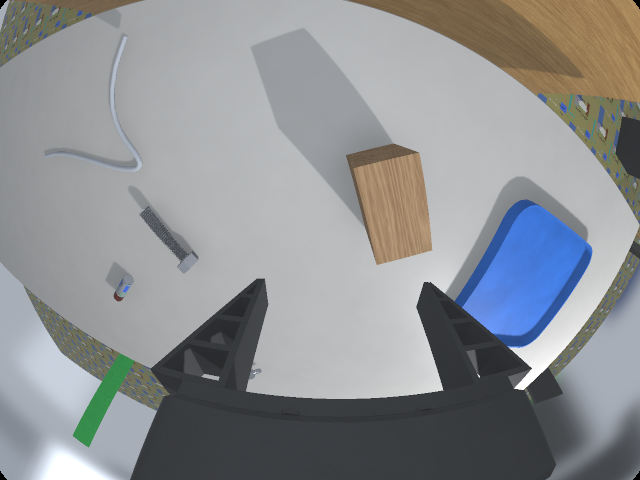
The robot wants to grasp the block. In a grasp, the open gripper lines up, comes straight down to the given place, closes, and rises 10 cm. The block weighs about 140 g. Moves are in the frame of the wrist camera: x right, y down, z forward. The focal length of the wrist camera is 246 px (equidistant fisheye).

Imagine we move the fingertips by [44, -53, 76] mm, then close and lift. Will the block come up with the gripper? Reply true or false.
true
